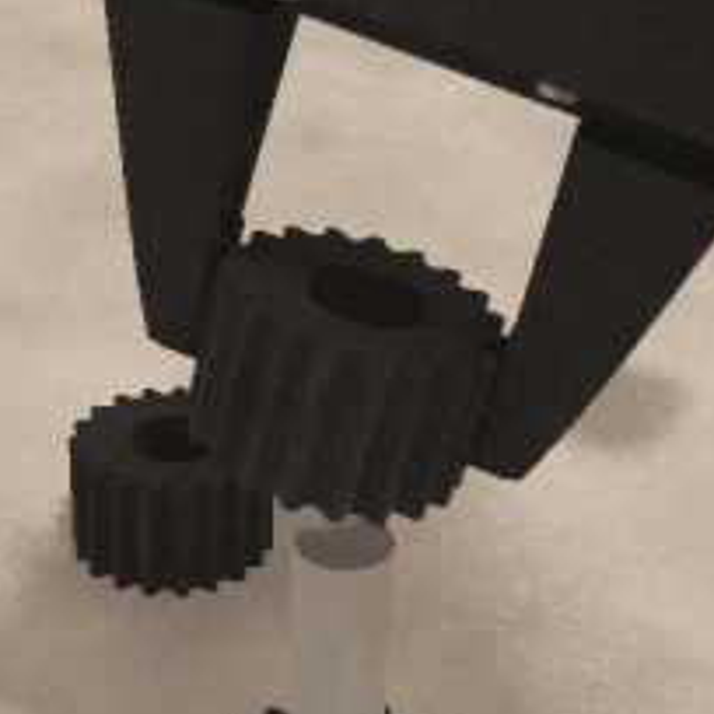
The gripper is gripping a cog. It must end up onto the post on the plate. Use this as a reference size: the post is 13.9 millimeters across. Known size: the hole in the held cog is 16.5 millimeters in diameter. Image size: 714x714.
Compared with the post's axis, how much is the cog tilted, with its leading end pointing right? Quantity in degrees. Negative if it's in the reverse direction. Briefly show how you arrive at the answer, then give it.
Leading end at (323, 444)
20 mm back along its center line: (361, 313)
If it were straight, that would be at (328, 311)
The difference has a component of 33.2 px right
At about 7.82 px/mm, that's 33.2 / 7.82 = 4.2 mm
Its top leans asin(4.2 / 20) = 12° that way, so its leading end points left
Answer: -12

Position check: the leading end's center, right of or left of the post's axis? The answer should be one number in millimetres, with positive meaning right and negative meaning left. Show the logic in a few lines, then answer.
Leading end at (323, 444), post at (344, 541)
Gap along the axis ≈ 16.2 mm
Pushed straight on, it lands at (320, 544)
Its miss has a component of 24.1 px left
Scale that way ≈ 7.31 px/mm
Offset = 24.1 / 7.31 = 3.3 mm
Answer: -3.3

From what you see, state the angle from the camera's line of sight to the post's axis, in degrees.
55

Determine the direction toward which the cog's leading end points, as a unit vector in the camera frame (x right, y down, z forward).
[-0.28, 0.83, 0.49]

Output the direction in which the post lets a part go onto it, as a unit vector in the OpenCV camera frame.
[-0.07, 0.83, 0.55]
